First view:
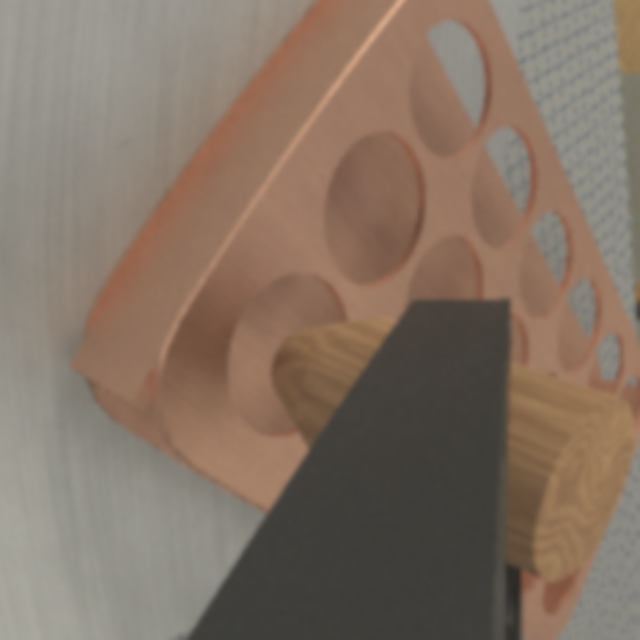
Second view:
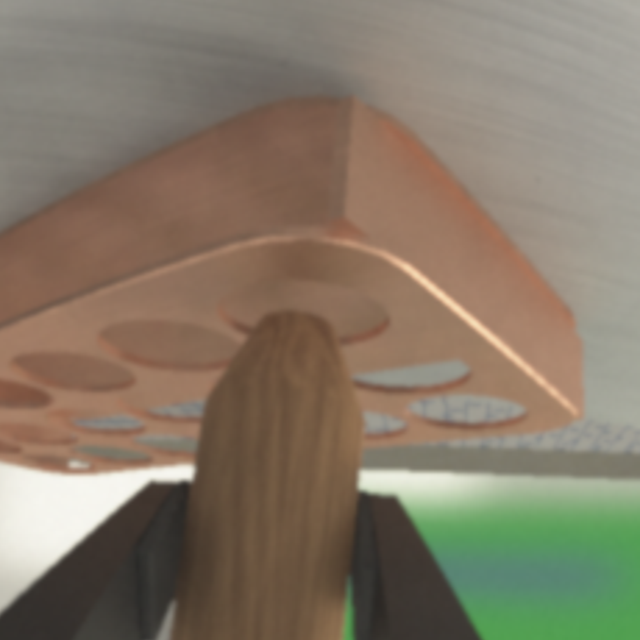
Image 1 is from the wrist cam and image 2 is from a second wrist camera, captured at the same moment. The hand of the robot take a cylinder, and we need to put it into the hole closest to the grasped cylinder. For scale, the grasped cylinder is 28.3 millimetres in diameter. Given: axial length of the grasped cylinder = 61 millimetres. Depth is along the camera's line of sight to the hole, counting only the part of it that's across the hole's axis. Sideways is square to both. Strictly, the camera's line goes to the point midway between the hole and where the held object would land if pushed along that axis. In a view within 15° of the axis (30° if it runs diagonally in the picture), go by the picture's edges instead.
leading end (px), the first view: (300, 365)
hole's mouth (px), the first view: (293, 356)
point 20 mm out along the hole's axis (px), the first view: (372, 382)
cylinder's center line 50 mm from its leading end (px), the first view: (524, 465)
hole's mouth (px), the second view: (303, 317)
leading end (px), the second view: (297, 328)
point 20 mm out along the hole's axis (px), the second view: (295, 422)
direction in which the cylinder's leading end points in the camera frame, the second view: [0.10, -0.97, 0.22]
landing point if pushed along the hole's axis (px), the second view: (298, 315)
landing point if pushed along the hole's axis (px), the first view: (291, 362)
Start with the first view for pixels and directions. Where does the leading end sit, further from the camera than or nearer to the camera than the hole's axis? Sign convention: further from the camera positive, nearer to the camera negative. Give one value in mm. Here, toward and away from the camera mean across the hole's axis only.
-0.1
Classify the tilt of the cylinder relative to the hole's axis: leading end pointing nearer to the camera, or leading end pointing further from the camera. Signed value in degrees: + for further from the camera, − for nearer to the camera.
1
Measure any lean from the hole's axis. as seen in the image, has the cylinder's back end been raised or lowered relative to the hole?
it's been lowered.
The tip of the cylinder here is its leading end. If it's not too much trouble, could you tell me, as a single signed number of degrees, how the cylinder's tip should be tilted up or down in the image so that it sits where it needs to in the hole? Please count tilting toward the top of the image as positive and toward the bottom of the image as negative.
-5°
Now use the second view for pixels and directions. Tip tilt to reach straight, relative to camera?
4° toward the camera.
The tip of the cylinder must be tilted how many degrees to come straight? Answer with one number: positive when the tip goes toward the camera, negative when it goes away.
+4°
